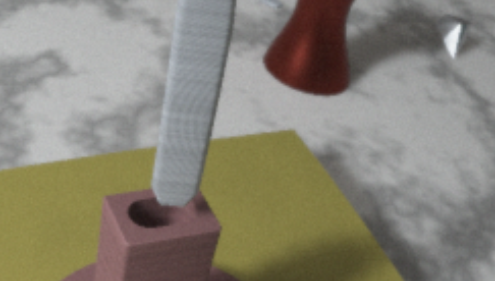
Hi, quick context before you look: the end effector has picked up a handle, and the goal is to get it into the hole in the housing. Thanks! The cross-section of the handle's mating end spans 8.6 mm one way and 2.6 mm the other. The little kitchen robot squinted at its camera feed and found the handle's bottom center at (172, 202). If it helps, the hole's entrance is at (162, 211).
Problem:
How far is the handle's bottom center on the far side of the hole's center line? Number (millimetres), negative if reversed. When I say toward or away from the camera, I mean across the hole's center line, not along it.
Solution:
-2.3
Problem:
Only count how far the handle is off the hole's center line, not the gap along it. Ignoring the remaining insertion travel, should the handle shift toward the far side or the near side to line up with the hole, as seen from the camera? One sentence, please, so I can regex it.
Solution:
It should shift toward the far side.
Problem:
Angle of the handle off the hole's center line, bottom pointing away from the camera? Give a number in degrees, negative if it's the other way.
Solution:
6
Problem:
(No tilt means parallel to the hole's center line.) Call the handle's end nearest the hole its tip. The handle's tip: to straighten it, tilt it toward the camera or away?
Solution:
Toward, by 6°.
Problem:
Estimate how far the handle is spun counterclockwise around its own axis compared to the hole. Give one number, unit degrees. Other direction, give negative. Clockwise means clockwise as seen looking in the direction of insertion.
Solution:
-22
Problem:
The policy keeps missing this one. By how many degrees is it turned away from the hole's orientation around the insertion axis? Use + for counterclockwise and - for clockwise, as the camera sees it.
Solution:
-22°
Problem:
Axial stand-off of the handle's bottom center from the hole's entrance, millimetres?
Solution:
4.7 mm
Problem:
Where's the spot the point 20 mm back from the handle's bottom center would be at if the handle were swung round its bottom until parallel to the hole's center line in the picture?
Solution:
(188, 113)
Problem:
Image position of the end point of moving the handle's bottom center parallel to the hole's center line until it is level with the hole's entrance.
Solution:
(168, 221)
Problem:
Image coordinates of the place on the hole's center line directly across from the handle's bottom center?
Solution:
(165, 192)
